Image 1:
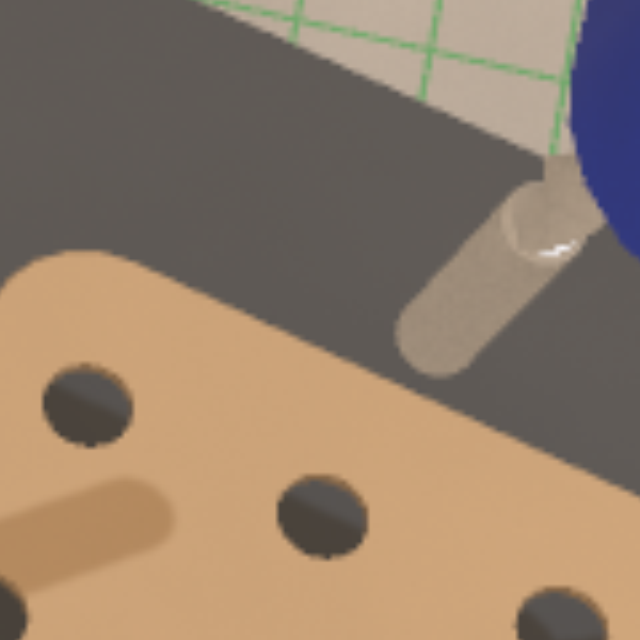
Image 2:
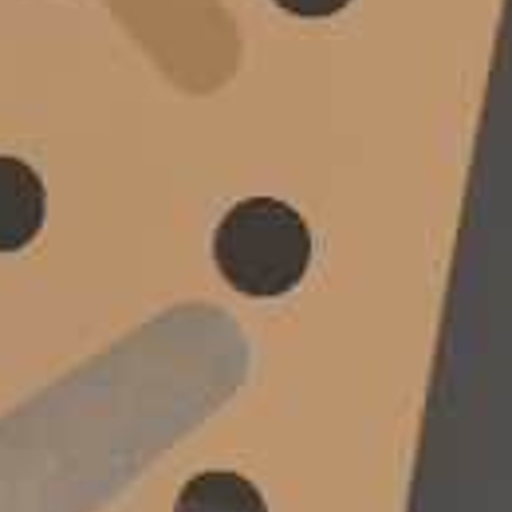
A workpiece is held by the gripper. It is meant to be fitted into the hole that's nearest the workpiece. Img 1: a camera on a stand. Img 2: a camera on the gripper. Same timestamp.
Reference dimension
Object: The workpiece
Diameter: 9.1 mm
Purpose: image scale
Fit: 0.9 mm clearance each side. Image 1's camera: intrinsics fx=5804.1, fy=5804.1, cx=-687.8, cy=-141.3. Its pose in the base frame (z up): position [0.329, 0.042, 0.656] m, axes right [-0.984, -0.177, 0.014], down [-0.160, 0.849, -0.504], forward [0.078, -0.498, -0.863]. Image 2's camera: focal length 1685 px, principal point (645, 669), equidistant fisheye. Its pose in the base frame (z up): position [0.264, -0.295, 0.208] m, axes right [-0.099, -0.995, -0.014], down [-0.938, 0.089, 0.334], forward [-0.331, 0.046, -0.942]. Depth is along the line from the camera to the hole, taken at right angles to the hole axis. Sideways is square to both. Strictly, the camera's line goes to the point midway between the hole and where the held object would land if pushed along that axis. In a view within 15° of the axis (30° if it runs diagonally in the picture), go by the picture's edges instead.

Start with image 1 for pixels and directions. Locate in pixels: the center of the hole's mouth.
(322, 516)

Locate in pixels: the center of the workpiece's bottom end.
(433, 339)

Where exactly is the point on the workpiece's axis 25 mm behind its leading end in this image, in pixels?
(497, 272)

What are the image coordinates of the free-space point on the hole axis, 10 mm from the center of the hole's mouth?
(337, 480)

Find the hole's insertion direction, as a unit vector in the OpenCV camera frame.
[-0.01, 0.50, 0.86]

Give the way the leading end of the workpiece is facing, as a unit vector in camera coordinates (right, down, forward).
[-0.09, 0.36, 0.93]

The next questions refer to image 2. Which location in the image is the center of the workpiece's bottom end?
(201, 351)

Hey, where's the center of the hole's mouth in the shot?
(261, 247)

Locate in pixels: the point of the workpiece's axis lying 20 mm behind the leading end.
(96, 428)

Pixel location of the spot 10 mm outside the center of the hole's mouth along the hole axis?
(238, 257)

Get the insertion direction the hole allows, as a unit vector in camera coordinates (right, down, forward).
[0.01, -0.33, 0.94]

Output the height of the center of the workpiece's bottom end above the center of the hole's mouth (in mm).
41.2

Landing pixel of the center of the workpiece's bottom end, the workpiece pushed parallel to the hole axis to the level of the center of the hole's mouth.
(305, 291)

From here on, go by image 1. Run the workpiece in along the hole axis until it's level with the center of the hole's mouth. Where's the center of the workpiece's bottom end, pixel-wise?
(370, 491)

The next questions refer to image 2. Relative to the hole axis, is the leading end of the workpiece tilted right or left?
right

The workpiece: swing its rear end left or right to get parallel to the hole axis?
right

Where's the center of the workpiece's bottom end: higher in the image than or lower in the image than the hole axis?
lower

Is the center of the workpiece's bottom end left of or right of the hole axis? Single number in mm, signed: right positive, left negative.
4.6

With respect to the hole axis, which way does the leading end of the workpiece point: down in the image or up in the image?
up

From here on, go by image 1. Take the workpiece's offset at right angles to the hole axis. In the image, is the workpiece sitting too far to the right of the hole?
Yes
